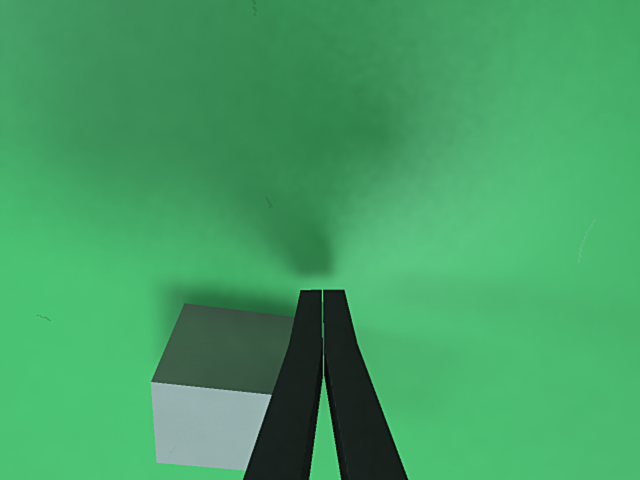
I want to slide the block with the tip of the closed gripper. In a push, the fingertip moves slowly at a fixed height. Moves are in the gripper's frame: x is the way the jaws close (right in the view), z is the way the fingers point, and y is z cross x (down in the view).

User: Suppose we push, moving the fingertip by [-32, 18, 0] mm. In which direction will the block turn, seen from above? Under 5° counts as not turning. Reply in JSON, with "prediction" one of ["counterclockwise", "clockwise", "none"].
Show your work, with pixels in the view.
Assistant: The push goes from [322, 305] to [220, 351].
In the view, it goes mostly left.
The center of mass is at [238, 388].
The push's line passes above the center of mass.
Pushing left, above the center of mass, turns it counterclockwise.
Answer: {"prediction": "counterclockwise"}

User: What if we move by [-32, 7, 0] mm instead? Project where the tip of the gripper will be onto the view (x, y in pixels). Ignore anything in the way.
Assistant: [214, 323]
